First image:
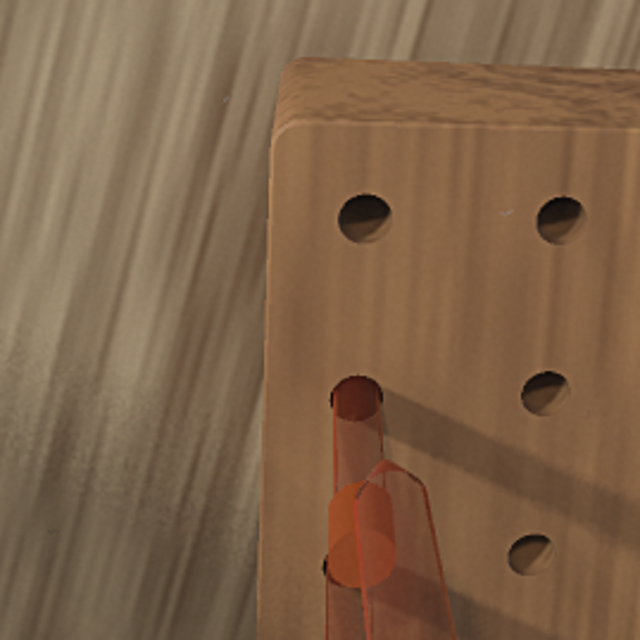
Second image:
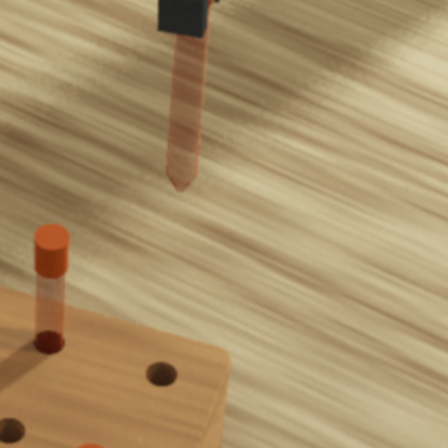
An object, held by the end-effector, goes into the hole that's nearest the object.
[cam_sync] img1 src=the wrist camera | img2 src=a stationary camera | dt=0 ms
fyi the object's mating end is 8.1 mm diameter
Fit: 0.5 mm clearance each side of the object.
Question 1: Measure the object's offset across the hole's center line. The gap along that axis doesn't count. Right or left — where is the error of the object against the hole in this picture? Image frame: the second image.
Right

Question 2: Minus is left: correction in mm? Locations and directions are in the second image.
-0.7 mm

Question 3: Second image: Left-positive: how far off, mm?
-0.7 mm

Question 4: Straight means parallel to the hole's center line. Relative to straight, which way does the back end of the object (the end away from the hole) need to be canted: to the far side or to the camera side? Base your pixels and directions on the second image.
Far side
